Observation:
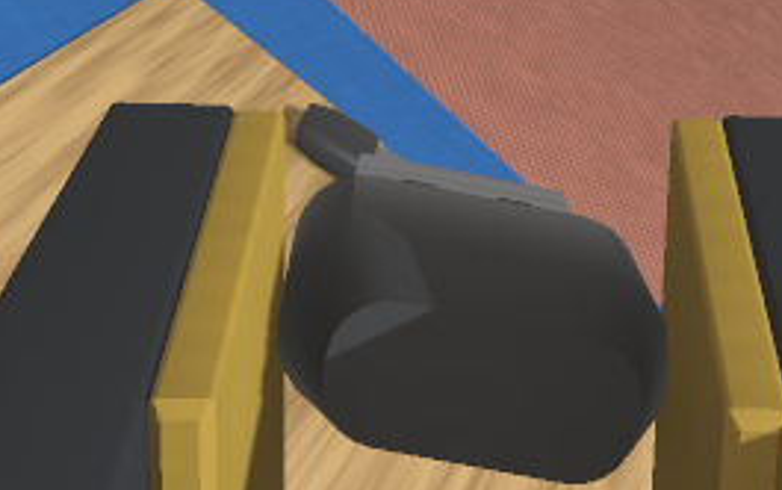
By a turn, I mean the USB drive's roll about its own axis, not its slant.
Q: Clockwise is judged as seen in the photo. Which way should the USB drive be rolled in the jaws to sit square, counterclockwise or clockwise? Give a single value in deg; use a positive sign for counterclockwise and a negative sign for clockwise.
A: 10

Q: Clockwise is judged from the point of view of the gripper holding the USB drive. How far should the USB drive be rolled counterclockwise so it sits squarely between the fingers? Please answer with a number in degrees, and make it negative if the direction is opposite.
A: 10

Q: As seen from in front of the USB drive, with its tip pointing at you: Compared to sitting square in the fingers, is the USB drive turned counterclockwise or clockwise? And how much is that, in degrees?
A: 10° counterclockwise
